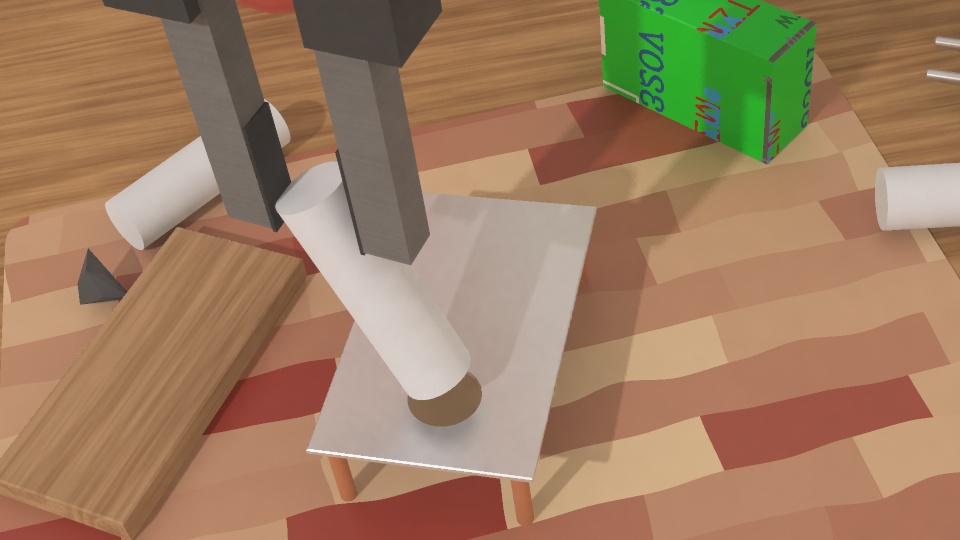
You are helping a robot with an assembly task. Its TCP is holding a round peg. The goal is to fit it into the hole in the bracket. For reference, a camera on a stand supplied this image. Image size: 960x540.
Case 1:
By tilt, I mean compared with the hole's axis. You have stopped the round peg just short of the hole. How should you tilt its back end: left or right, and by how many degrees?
Right, 19°

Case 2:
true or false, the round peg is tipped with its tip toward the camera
true

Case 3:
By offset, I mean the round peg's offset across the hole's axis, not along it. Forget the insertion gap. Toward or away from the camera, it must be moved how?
Toward the camera

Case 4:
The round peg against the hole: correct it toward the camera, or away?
toward the camera

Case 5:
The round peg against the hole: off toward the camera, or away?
away
